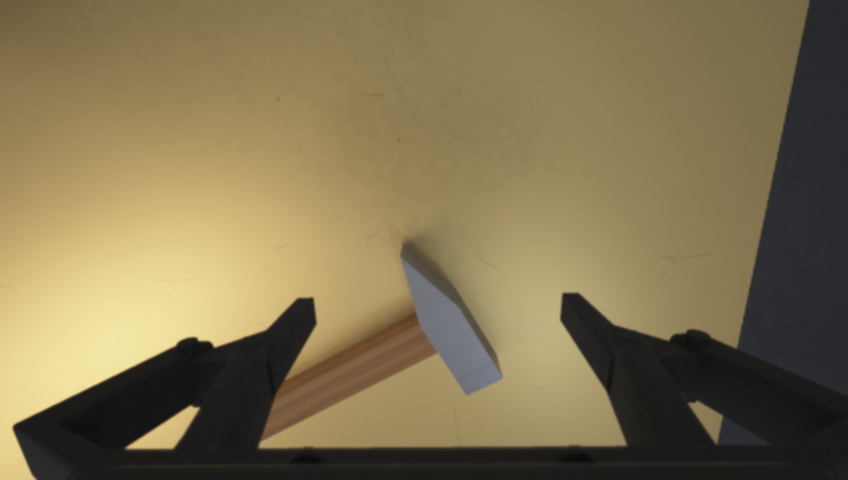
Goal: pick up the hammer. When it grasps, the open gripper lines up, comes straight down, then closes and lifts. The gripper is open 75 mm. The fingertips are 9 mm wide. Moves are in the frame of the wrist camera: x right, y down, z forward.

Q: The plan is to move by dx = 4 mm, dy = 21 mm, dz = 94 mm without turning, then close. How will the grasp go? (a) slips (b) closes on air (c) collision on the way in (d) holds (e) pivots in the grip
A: d
